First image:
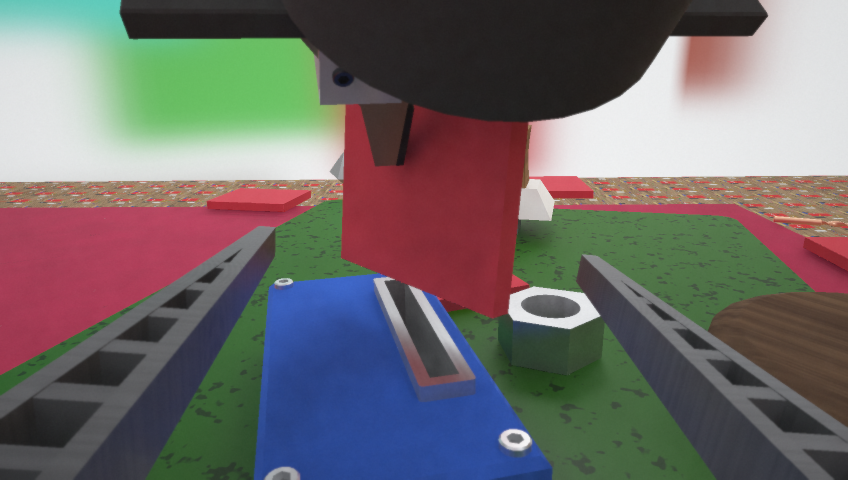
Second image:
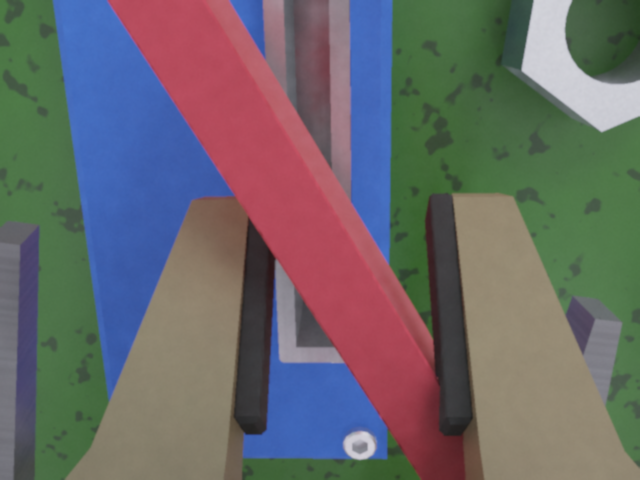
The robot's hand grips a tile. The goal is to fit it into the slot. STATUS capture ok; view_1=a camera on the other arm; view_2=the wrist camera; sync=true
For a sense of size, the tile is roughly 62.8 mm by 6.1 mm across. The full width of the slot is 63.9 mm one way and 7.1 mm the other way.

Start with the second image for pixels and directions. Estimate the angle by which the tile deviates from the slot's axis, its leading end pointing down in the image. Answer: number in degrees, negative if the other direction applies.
3
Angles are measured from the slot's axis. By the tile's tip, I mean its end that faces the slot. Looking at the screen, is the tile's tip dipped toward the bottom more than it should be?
Yes
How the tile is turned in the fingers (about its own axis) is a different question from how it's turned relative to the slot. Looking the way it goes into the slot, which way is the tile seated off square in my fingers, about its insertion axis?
Counterclockwise
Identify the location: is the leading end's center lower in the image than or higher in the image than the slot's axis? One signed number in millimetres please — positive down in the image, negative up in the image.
-2.6
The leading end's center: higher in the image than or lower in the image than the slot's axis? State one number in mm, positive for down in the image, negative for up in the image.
-2.6
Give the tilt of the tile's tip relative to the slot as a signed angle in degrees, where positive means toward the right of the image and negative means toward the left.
-5°
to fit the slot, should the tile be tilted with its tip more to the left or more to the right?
right
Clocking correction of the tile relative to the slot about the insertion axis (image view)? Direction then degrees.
CW 30 deg
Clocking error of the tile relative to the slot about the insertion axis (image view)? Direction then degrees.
CCW 30 deg
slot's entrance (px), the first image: (414, 318)
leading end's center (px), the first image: (413, 282)
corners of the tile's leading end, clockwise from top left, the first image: (341, 258), (356, 256), (508, 314), (492, 319)
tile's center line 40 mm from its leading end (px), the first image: (422, 139)
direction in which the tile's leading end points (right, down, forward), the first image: [-0.06, 0.97, 0.24]
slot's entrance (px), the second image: (310, 176)
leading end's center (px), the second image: (310, 174)
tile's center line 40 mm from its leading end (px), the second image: (326, 247)
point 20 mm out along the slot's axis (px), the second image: (303, 208)
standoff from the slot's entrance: 10.0 mm
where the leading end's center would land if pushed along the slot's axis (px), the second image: (313, 160)
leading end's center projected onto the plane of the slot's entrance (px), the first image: (414, 314)
